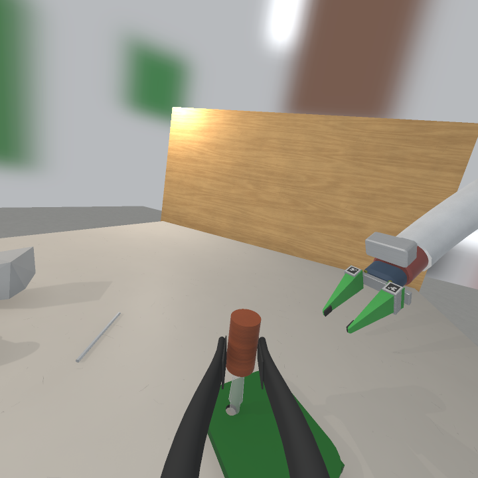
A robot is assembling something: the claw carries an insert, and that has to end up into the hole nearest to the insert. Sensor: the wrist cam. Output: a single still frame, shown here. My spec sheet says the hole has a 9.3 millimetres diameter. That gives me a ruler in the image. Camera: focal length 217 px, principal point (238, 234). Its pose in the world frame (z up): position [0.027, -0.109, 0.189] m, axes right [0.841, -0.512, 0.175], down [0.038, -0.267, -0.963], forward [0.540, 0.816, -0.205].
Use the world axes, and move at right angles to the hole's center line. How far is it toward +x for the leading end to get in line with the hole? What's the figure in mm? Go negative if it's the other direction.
-2

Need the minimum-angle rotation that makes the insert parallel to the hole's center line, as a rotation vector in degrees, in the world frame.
[2, 3, 0]

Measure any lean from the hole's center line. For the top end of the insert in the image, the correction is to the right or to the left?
right

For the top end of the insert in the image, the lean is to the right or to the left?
left

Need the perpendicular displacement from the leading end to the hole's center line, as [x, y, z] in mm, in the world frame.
[-2.2, 1.4, 0.0]
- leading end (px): (234, 409)
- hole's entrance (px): (231, 409)
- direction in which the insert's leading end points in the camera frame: [-0.10, 0.97, 0.20]
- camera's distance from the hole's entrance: 23.1 cm
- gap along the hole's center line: 1 mm
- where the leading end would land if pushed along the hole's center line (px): (234, 410)
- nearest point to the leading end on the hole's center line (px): (231, 409)
